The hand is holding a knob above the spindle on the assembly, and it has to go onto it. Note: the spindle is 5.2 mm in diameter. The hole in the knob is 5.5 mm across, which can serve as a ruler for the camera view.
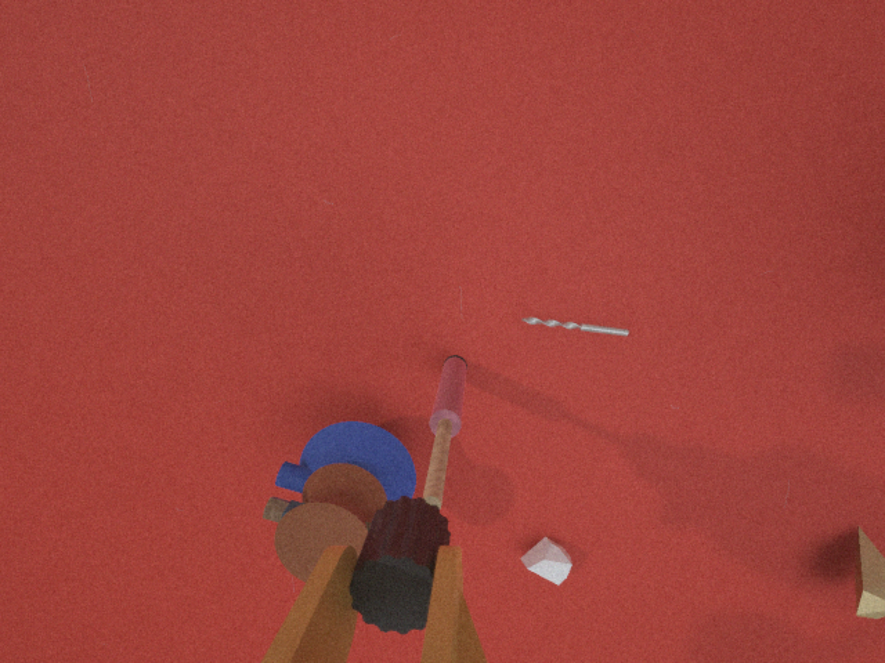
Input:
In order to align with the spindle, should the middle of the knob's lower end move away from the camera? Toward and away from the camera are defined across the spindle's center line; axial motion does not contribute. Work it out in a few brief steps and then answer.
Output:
Leading end at (410, 530), spindle at (431, 504)
Gap along the axis ≈ 12.7 mm
Pushed straight on, it lands at (418, 497)
Its miss has a component of 4.7 px toward the camera
Scale that way ≈ 3.36 px/mm
Offset = 4.7 / 3.36 = 1.4 mm
Answer: Yes
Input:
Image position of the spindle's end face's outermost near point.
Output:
(433, 496)
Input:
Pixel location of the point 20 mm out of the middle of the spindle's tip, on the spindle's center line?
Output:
(421, 561)
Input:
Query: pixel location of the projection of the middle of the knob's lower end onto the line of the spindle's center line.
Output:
(425, 538)
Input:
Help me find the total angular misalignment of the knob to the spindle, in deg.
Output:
0
